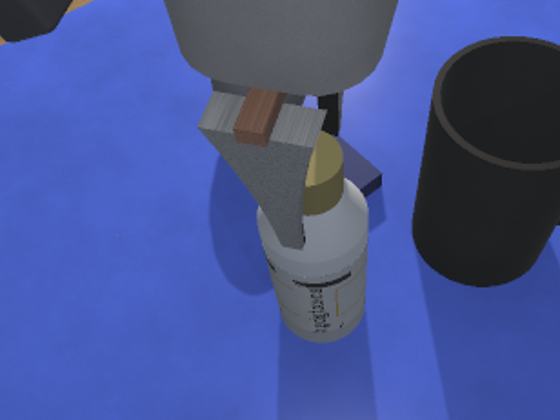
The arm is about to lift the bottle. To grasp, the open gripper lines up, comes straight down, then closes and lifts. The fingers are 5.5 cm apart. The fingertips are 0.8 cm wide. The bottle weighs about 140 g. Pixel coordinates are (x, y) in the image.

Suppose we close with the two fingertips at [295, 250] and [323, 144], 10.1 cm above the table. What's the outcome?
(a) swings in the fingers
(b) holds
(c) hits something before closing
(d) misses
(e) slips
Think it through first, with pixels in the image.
Way in: clear.
The fingers overlap it by 2.4 cm from their tips.
Width at the pads: 3.1 cm
Once gripped, the pads press on it about 30° from head-on.
Weight: about 140 g
Center of mass: [317, 255], 0.1 cm horizontally from the middle of where it's gripped
The pads can hold that.
Answer: b
